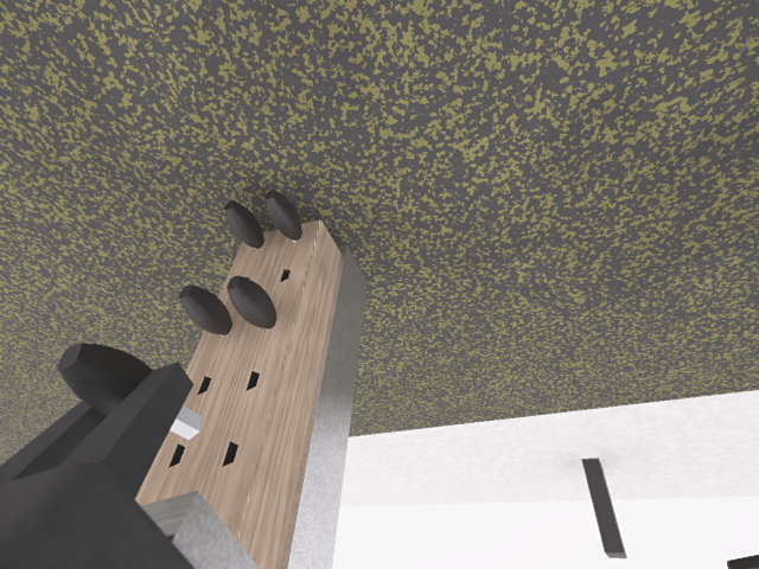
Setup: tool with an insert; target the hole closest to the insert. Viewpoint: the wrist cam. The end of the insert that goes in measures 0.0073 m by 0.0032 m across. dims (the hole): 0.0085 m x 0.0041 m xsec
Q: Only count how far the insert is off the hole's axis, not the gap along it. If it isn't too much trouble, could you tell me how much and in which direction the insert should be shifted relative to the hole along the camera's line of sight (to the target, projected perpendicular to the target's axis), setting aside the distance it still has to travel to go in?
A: 6 mm away from the camera
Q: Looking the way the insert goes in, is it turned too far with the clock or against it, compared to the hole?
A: Against it
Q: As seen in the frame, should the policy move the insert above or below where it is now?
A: Below
